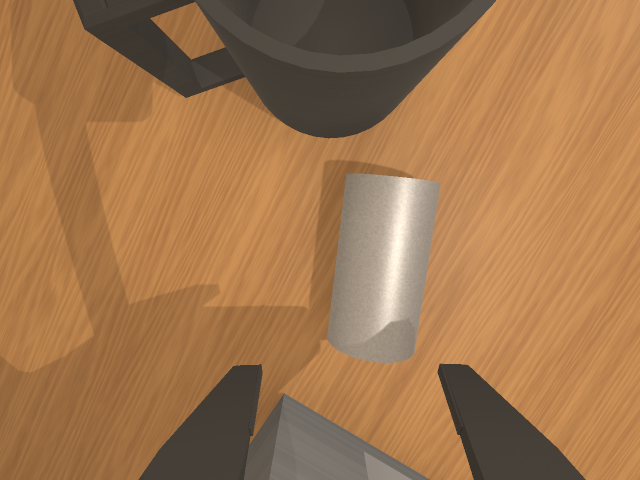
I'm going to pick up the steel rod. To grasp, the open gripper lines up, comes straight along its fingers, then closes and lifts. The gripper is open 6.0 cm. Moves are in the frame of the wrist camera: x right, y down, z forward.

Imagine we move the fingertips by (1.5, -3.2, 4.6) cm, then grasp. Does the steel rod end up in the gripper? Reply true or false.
true

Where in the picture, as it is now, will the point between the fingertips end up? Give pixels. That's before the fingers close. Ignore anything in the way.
(374, 264)
